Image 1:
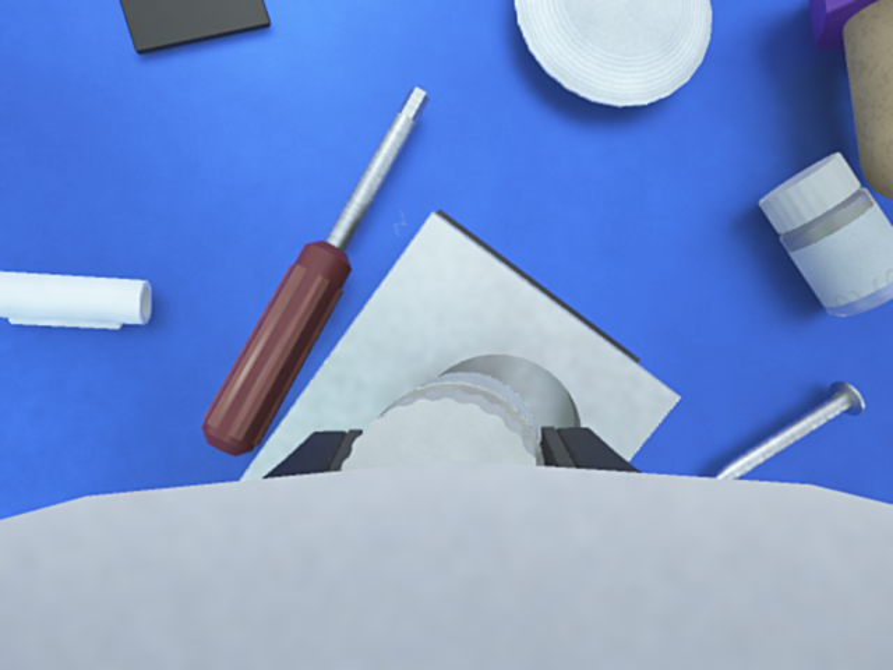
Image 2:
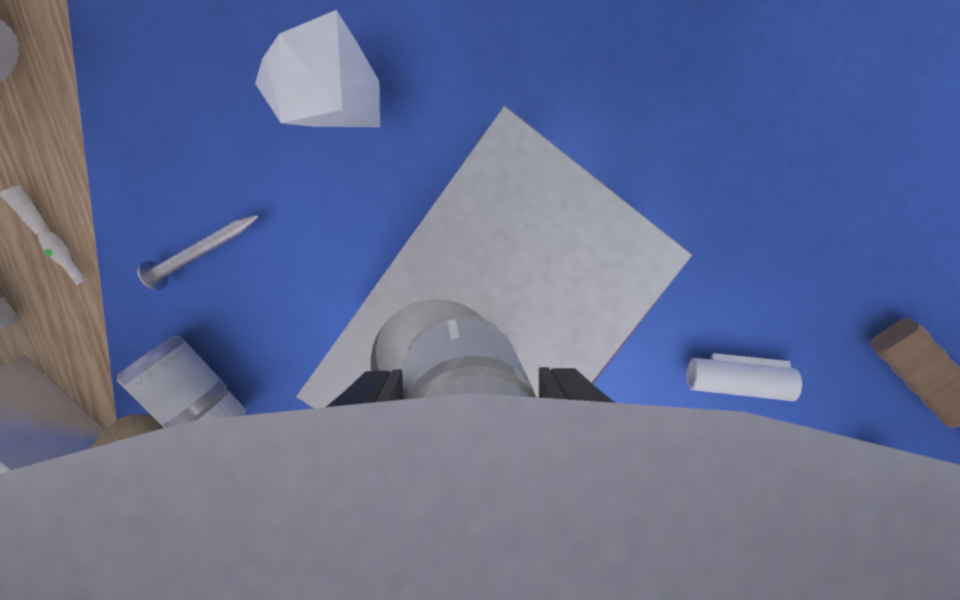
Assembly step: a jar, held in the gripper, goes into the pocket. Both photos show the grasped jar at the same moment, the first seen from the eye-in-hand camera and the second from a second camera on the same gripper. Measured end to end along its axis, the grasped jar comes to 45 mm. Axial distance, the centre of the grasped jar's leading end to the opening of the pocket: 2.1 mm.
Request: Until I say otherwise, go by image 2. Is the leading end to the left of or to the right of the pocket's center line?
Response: Right
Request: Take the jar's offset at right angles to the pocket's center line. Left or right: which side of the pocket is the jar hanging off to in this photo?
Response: right
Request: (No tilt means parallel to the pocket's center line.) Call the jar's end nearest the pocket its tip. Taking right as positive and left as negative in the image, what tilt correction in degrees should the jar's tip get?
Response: 5°
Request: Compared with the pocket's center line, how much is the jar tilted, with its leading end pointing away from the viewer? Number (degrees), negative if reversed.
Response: -8
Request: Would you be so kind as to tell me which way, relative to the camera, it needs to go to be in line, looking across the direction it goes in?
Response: Away from the camera
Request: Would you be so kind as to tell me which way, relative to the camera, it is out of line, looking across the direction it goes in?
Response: Toward the camera
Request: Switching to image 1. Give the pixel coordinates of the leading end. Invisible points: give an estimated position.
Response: [466, 443]
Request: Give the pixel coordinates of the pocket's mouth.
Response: [496, 438]
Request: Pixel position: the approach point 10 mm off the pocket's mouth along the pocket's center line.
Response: [498, 454]
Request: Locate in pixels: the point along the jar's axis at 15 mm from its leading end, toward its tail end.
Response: [459, 458]
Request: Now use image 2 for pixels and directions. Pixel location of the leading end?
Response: [459, 364]
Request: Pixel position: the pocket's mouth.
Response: [436, 364]
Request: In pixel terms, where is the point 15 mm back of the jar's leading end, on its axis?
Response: [465, 392]
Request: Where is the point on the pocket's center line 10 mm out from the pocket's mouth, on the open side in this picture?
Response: [435, 376]
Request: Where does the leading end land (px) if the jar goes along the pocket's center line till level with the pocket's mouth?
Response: [459, 362]
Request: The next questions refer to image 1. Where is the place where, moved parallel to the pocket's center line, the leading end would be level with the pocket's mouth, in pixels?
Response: [466, 440]
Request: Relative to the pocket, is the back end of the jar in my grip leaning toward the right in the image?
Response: No
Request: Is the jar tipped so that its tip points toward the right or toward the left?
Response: Its tip points toward the right.
